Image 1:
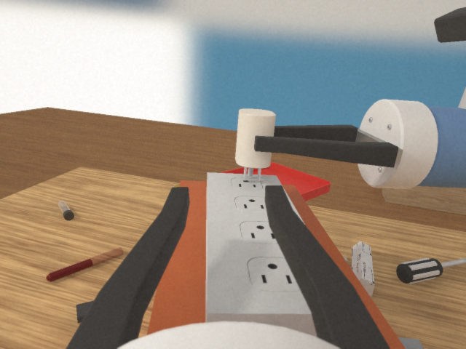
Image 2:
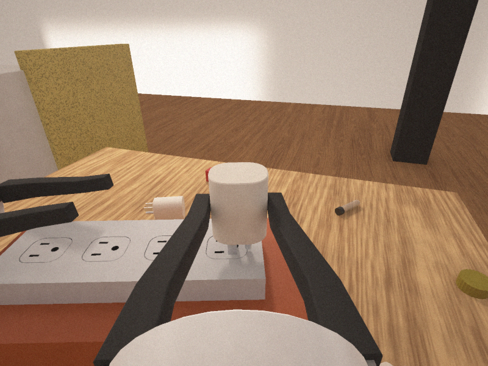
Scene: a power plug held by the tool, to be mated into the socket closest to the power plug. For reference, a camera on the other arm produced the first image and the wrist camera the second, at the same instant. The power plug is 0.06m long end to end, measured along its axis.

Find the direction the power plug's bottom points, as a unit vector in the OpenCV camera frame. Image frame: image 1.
[-0.07, 0.94, 0.33]
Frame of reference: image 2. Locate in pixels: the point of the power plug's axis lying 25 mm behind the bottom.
[239, 219]
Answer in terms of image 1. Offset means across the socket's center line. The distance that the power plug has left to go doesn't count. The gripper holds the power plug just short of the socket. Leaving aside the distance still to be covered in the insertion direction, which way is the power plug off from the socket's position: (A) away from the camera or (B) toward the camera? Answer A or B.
A
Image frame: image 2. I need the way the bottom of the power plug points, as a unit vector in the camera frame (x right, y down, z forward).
[0.01, 0.88, 0.47]
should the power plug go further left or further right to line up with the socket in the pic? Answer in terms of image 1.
further left
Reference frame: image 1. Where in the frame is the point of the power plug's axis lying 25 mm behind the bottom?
[253, 151]
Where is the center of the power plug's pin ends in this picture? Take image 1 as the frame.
[250, 177]
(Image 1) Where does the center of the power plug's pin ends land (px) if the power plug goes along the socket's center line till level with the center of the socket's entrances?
[250, 180]
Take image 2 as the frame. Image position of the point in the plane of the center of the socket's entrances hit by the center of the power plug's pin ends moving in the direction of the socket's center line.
[240, 250]
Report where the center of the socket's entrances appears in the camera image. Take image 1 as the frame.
[246, 183]
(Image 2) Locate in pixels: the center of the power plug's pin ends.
[240, 248]
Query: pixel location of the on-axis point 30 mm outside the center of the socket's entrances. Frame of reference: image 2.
[225, 211]
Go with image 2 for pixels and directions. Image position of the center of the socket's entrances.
[226, 246]
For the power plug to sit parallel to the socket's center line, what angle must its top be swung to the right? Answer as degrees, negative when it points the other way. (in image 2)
0
